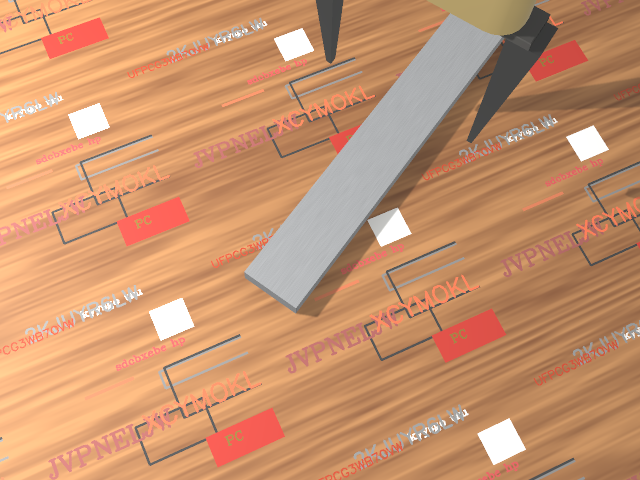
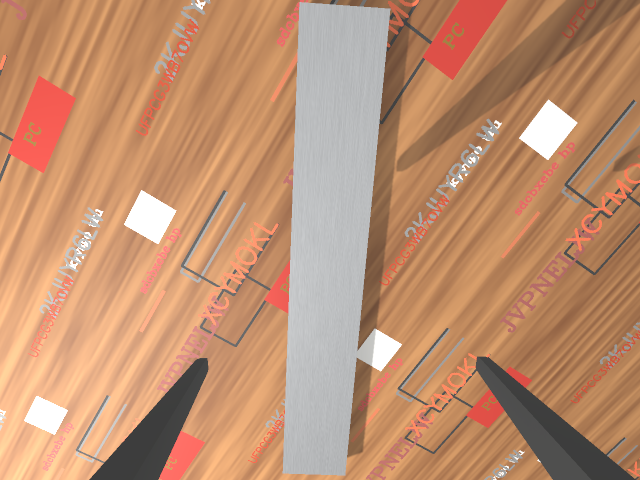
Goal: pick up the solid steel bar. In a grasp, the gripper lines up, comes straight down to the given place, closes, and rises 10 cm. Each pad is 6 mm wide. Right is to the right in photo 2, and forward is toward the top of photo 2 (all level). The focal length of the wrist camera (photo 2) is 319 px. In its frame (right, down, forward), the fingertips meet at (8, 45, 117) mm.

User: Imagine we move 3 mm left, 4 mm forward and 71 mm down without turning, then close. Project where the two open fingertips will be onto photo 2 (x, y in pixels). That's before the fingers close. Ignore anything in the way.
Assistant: (243, 281) and (413, 281)

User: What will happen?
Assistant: It's held firmly, and lifts cleanly.
